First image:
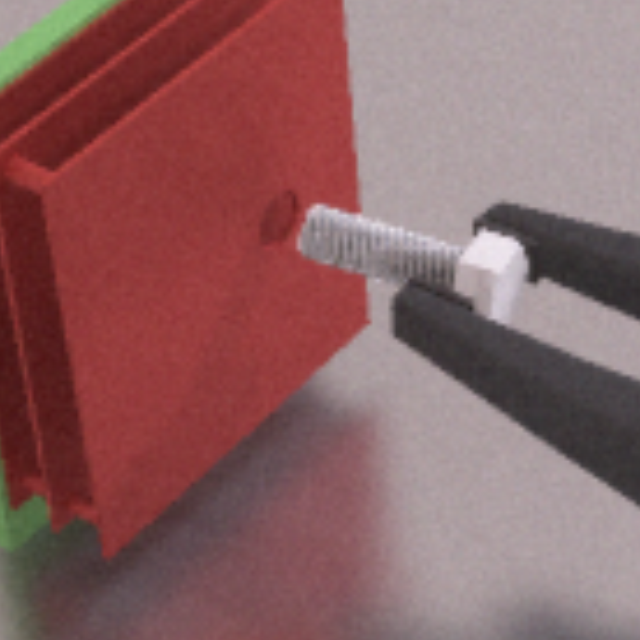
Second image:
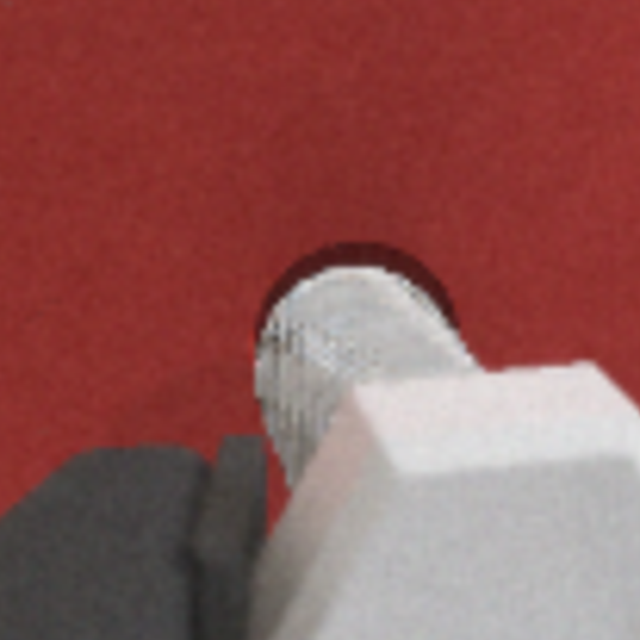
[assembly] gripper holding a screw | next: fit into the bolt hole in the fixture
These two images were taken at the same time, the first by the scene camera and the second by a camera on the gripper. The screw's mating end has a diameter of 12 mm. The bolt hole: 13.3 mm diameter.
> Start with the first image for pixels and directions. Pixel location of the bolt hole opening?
(278, 220)
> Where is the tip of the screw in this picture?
(311, 230)
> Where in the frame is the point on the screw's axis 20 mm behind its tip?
(395, 256)
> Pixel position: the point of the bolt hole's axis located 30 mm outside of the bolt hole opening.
(391, 269)
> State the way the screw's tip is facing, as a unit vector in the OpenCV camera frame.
[-0.90, -0.28, 0.34]
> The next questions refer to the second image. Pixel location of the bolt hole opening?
(356, 345)
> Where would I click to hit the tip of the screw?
(351, 362)
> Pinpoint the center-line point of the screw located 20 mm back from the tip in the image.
(407, 464)
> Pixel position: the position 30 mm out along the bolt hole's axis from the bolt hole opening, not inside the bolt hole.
(344, 492)
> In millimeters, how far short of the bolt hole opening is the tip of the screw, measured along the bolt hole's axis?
9 mm
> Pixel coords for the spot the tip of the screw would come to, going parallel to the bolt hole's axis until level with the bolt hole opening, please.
(354, 326)
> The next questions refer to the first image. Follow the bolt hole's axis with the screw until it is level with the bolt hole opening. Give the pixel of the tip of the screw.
(278, 215)
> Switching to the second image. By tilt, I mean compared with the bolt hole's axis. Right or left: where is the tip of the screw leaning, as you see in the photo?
left
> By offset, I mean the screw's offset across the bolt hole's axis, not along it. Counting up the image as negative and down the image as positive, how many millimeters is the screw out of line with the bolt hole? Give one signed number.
-1 mm
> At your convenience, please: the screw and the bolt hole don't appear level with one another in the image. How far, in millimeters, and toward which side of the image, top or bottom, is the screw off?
Toward the top, 1 mm
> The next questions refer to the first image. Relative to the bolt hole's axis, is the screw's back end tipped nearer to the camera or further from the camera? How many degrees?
7.2 deg further
